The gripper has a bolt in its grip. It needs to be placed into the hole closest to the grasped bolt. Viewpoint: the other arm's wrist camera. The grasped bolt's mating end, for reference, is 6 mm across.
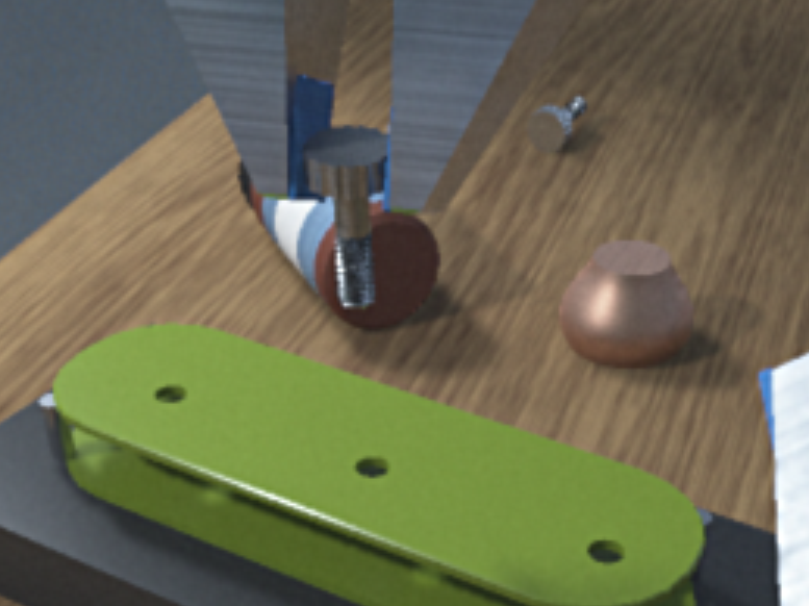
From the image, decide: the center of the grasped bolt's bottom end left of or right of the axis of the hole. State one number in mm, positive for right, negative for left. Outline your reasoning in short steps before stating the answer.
Tip at (357, 299), hole at (372, 467)
Gap along the axis ≈ 34.4 mm
Pushed straight in, it lands at (364, 465)
Its miss has a component of 8.3 px left
Scale that way ≈ 5.42 px/mm
Offset = 8.3 / 5.42 = 1.5 mm
=> -1.5
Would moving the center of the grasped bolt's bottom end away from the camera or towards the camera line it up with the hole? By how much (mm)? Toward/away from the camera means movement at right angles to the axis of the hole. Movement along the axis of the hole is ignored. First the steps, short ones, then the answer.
Tip at (357, 299), hole at (372, 467)
Gap along the axis ≈ 34.4 mm
Pushed straight in, it lands at (364, 465)
Its miss has a component of 1.4 px away from the camera
Scale that way ≈ 3.15 px/mm
Offset = 1.4 / 3.15 = 0.4 mm
=> towards, 0.4 mm
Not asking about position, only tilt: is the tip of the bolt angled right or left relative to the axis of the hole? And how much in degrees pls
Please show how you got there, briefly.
Tip at (357, 299)
20 mm back along its center line: (350, 189)
If it were straight, that would be at (352, 186)
The difference has a component of 2.2 px left
At about 6.32 px/mm, that's 2.2 / 6.32 = 0.3 mm
Its rear end leans asin(0.3 / 20) = 1° that way, so its tip points right
=> right, 1°
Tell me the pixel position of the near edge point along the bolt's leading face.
(357, 308)
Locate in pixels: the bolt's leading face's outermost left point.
(340, 299)
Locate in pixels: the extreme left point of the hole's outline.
(354, 467)
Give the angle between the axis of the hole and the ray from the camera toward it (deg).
55°
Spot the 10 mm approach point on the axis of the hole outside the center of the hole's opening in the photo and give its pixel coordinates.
(370, 421)
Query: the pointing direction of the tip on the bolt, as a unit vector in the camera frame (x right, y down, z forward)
[0.01, 0.73, 0.69]
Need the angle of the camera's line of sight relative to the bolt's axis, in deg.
58°
